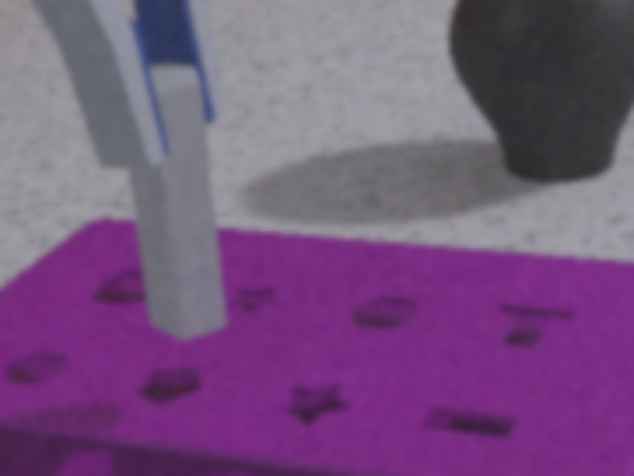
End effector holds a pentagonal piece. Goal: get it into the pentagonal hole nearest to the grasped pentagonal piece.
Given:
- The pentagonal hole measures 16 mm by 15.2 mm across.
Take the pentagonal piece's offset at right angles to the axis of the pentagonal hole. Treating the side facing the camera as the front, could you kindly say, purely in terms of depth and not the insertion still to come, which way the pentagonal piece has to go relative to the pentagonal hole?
Toward the back
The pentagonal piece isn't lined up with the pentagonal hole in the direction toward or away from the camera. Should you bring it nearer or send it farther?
Farther
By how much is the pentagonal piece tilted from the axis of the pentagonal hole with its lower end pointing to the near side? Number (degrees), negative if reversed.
-5
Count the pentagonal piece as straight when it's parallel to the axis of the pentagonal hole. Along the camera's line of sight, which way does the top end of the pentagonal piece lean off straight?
Toward the camera
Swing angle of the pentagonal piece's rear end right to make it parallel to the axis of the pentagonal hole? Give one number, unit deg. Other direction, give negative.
-4
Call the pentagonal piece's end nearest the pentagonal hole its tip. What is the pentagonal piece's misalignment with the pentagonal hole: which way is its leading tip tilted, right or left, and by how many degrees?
Left, 4 degrees
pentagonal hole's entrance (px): [168, 384]
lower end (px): [190, 318]
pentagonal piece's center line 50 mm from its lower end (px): [161, 82]
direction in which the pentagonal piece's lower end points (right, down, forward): [-0.02, 0.79, 0.61]
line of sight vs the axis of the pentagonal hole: 61 degrees
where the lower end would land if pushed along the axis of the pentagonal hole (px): [207, 398]
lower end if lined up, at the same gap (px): [150, 306]
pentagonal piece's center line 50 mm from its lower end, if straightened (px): [139, 77]
